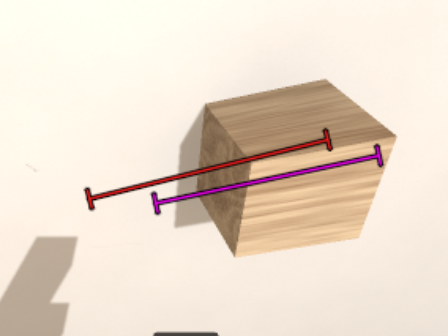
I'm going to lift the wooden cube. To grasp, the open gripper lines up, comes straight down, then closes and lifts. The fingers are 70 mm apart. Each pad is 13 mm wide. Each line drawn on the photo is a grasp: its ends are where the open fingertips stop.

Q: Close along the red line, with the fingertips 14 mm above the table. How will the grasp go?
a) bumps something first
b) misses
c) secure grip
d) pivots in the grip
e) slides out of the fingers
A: a
